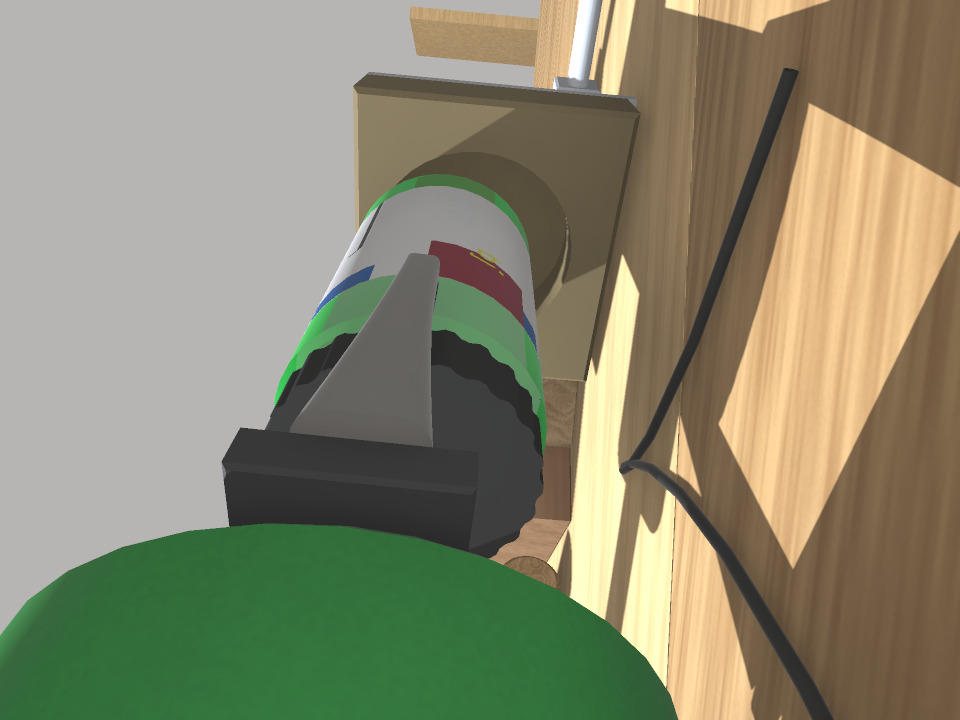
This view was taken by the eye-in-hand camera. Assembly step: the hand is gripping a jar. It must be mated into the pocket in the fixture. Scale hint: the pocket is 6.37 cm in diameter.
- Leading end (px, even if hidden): [443, 258]
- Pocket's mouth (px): [472, 252]
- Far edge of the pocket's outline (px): [459, 336]
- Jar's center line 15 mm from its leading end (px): [439, 277]
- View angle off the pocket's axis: 22°
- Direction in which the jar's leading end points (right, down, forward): [0.03, -0.52, 0.85]
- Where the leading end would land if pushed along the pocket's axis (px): [443, 255]
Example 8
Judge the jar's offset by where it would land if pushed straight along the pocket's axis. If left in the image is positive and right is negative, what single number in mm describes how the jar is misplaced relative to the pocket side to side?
+8.9 mm
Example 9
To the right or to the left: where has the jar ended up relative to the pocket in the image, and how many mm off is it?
To the left, 8.9 mm
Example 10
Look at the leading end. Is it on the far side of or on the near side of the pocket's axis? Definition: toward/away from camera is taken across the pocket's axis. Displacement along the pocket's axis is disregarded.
Far side
